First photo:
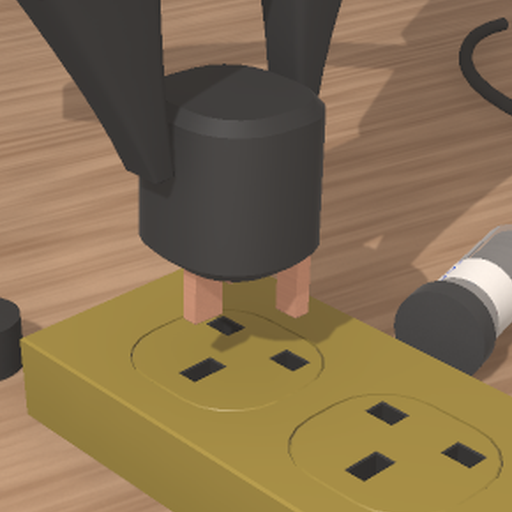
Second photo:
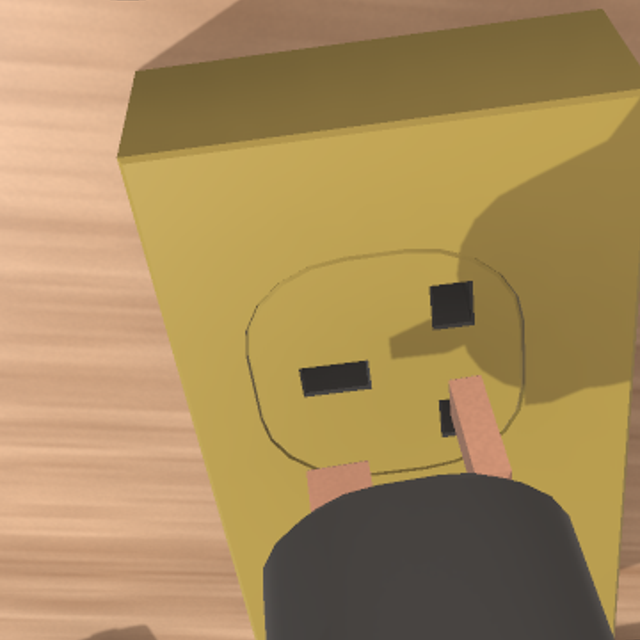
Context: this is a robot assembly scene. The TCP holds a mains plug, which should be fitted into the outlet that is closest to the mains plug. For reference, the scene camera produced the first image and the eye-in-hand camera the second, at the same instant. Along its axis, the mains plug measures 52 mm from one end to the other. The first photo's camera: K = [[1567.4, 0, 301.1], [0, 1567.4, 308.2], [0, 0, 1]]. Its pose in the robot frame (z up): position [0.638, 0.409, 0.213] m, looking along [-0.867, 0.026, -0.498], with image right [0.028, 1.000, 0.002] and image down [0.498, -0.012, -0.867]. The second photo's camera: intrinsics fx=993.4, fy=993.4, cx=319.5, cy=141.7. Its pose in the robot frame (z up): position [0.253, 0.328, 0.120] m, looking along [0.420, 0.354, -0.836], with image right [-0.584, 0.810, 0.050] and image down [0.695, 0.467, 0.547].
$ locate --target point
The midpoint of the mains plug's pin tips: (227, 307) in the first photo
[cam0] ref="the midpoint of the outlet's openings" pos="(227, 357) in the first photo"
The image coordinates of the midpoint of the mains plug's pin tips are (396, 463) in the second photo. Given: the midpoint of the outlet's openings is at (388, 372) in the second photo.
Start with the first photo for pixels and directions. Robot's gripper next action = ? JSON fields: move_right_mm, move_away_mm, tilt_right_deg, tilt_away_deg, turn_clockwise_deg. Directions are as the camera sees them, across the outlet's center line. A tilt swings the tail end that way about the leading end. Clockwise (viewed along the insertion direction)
{"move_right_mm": -0.4, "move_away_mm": 1.6, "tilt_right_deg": -2, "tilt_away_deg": -2, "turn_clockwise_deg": 0}
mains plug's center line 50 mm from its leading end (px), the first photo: (232, 98)
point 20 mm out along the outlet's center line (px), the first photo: (225, 281)
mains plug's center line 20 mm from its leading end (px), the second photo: (425, 607)
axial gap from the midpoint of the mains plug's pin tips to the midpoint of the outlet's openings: 14.3 mm
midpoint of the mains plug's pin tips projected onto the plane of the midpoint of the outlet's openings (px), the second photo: (384, 380)
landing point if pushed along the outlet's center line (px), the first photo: (229, 361)
